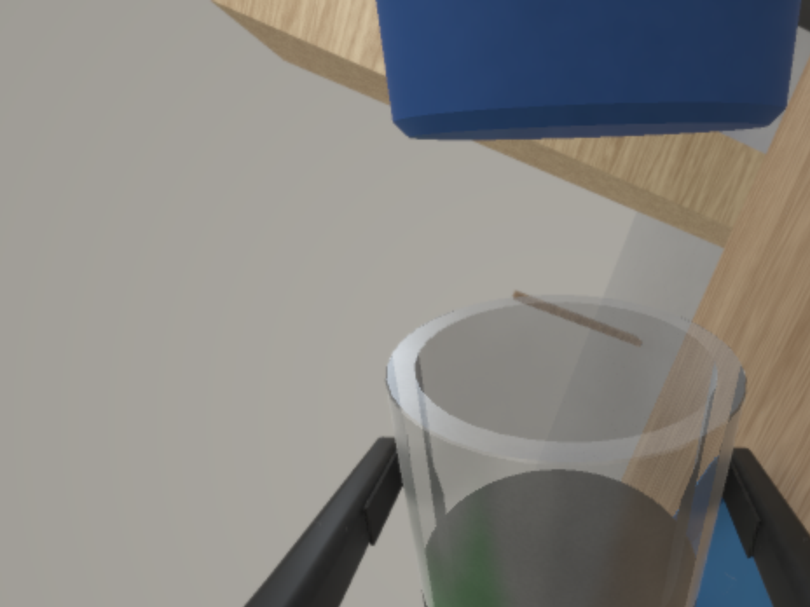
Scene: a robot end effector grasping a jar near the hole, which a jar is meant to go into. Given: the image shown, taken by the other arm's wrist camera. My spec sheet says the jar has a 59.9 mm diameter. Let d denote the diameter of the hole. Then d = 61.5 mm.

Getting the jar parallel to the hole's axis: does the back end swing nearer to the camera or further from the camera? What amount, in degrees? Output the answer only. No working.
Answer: Nearer, 7.2 degrees
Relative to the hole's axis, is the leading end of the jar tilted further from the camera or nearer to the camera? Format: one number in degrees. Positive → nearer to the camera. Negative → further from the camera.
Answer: +7.2
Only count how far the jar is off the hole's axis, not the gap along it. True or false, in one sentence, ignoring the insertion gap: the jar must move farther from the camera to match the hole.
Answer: True, it must move farther from the camera.
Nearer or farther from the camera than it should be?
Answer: nearer
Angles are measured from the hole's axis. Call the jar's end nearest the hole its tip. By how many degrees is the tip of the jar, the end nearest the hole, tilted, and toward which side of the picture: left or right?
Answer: 2.9° to the right
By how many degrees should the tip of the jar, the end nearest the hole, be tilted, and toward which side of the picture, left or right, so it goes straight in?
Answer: 2.9° to the left
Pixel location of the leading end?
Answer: (585, 133)
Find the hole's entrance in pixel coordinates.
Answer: (566, 356)
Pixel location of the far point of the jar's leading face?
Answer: (584, 137)
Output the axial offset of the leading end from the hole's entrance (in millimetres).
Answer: 41.7 mm
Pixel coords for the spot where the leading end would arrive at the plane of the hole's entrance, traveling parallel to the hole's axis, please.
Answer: (576, 363)
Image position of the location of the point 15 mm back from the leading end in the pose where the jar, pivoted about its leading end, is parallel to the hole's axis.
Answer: (590, 18)
